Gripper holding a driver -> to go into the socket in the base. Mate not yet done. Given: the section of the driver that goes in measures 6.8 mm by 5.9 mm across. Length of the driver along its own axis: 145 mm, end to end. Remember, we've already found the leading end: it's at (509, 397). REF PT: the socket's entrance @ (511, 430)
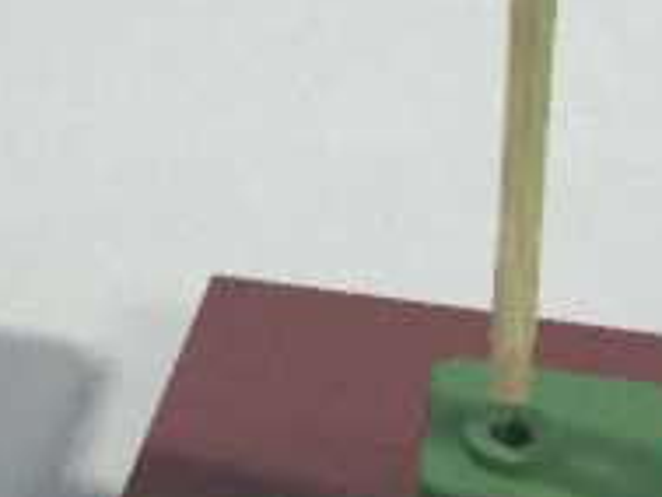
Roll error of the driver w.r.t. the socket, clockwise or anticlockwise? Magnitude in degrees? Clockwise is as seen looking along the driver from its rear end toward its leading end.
Hard to tell from this view: probably between 16.0° clockwise and 16.0° anticlockwise. A closer look or another angle would help.
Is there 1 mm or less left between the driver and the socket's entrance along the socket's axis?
No
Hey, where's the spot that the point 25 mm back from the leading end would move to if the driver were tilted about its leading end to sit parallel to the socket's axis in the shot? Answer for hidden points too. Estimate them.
(531, 264)
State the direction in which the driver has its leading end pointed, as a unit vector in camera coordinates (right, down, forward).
[-0.01, 0.92, 0.38]
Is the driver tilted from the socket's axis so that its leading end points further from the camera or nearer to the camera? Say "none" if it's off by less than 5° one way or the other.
Nearer
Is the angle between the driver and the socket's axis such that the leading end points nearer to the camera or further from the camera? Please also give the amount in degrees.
8.2° nearer
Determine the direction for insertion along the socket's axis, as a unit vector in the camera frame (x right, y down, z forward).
[-0.08, 0.85, 0.52]
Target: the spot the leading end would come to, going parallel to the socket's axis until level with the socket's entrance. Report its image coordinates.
(503, 430)
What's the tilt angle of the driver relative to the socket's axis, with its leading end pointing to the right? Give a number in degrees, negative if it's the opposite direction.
5.4
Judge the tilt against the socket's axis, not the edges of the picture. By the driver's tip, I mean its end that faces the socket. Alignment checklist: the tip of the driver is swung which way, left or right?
right
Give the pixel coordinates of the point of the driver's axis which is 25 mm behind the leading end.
(518, 251)
